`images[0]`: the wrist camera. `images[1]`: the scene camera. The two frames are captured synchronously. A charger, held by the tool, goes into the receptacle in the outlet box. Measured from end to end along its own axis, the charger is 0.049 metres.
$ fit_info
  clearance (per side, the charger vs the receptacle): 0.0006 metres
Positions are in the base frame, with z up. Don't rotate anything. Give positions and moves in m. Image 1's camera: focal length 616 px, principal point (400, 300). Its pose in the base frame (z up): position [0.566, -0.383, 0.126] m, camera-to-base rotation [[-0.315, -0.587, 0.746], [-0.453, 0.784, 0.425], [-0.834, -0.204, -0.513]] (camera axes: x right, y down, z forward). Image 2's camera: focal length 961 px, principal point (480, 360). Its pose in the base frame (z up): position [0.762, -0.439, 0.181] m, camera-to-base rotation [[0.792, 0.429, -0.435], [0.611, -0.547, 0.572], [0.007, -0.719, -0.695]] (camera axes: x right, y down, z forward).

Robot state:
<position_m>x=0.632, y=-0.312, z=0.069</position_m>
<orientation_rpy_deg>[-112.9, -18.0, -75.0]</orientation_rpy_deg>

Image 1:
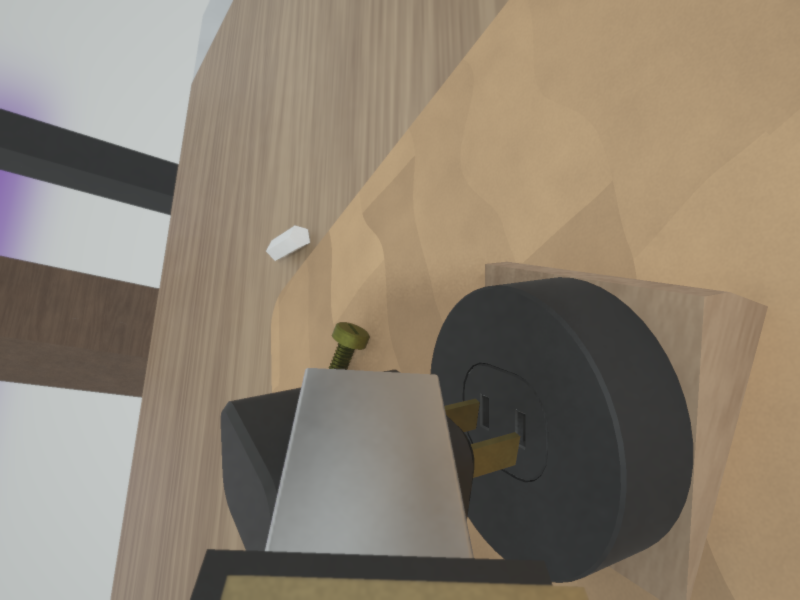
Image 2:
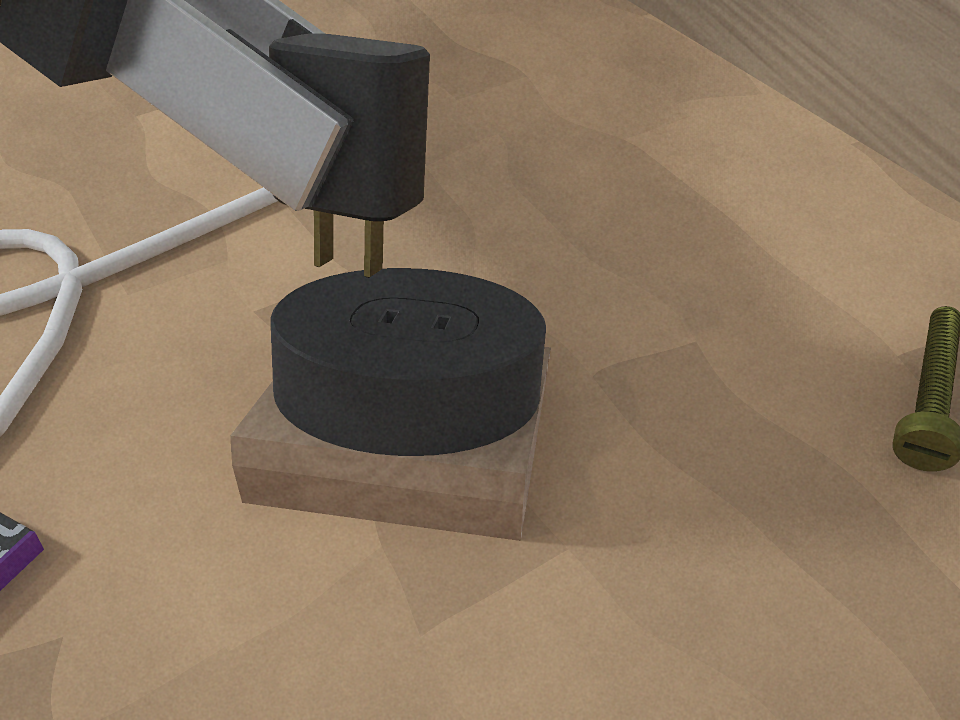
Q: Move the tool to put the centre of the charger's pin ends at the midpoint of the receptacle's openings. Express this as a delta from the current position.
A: x=0.012, y=0.008, z=-0.014
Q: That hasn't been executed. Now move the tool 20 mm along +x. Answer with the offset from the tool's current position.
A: x=0.020, y=0.000, z=0.000
